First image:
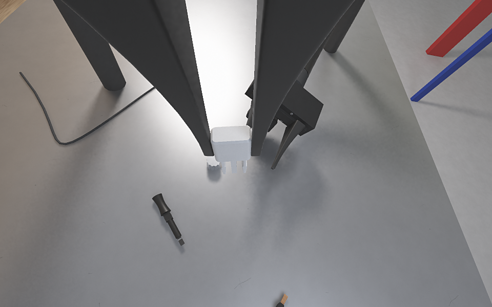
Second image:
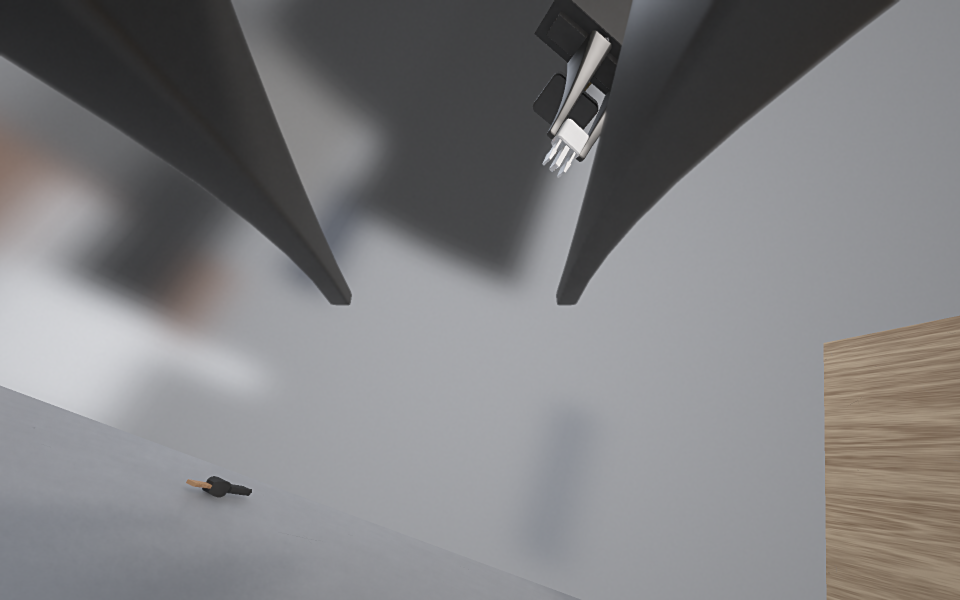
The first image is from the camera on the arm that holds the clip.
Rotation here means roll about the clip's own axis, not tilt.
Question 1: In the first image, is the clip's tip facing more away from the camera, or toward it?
away
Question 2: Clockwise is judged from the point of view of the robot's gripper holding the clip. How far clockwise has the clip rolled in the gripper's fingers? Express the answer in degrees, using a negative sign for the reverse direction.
-4.0
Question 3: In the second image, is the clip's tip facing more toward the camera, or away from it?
toward
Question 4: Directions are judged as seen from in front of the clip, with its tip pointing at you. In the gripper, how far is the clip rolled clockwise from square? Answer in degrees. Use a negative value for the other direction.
4.0
